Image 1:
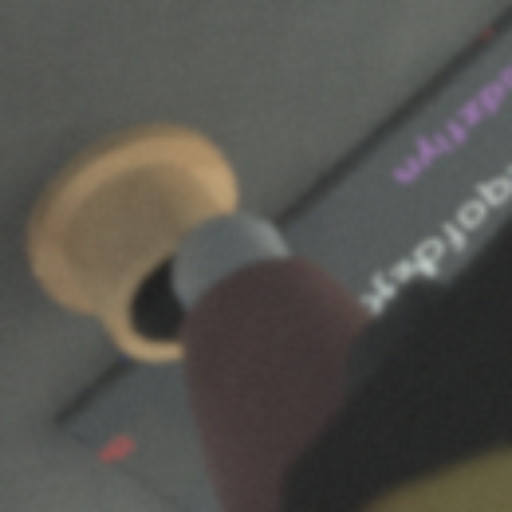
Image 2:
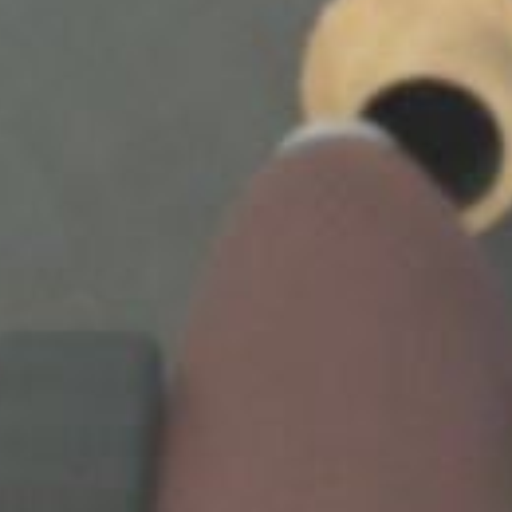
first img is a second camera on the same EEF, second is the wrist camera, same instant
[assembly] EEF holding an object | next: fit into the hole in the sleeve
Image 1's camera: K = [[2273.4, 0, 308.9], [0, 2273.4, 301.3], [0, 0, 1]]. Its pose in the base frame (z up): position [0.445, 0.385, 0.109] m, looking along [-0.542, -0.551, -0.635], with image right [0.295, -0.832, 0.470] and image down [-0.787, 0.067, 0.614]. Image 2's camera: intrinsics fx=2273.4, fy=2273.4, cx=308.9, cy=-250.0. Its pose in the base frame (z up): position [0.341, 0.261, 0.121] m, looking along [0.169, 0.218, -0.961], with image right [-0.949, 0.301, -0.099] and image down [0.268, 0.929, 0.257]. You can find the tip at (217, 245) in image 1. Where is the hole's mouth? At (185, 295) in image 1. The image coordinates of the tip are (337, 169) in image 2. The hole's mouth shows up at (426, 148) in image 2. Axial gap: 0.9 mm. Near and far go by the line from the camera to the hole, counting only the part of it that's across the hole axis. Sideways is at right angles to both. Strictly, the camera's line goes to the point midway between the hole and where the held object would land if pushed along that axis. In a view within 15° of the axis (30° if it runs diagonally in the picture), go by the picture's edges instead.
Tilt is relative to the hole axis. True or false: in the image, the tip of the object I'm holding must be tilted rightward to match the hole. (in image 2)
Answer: True
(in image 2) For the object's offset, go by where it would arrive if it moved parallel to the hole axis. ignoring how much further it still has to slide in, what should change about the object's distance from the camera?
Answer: make it closer
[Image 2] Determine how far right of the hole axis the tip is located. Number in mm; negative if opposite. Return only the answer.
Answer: -4.5
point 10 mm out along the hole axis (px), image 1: (254, 392)
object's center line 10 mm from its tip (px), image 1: (277, 355)
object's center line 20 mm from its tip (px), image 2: (348, 368)
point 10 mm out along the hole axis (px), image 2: (416, 235)
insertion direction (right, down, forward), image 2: [0.10, -0.26, 0.96]
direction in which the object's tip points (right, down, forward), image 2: [-0.01, -0.27, 0.96]
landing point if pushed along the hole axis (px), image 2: (339, 162)
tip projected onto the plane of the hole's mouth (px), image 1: (211, 237)
